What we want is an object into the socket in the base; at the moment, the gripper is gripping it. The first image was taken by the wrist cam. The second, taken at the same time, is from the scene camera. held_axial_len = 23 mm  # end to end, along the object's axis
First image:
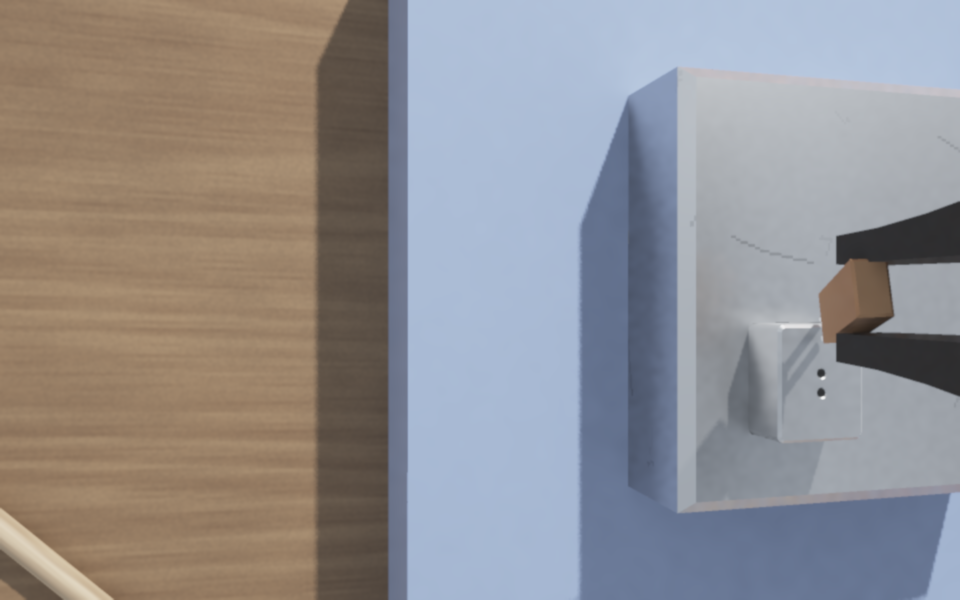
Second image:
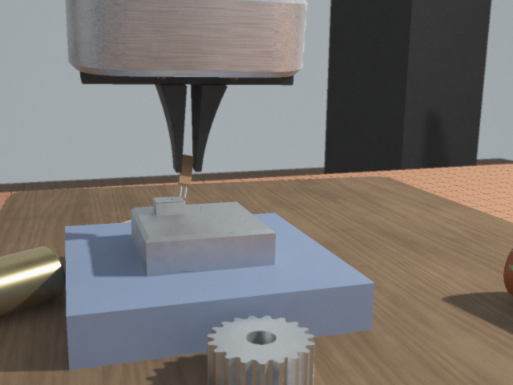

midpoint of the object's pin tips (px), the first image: [824, 328]
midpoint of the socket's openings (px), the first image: [822, 383]
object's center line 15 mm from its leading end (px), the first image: [853, 303]
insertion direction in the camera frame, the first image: [-0.25, 0.00, 0.97]
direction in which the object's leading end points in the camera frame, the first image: [0.20, 0.22, 0.95]
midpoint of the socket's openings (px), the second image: [169, 199]
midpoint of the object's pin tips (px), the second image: [182, 197]
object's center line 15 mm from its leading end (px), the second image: [186, 170]
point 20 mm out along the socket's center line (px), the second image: [168, 161]
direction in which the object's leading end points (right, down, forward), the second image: [-0.09, 0.95, -0.29]
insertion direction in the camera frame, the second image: [-0.01, 0.98, 0.21]
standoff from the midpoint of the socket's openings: 0.7 mm
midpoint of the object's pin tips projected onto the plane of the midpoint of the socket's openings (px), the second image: [182, 198]
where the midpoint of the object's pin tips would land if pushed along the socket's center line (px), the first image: [820, 328]

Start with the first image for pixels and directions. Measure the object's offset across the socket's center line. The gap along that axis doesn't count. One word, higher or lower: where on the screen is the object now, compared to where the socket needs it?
higher

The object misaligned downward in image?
No

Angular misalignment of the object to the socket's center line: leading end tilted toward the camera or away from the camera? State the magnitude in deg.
27° away

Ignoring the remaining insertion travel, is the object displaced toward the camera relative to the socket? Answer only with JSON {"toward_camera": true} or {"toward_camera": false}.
{"toward_camera": true}

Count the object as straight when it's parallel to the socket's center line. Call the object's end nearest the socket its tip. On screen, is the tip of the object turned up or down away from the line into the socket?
down

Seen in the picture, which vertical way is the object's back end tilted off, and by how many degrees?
Up, 10°

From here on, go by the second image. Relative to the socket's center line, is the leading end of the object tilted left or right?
left
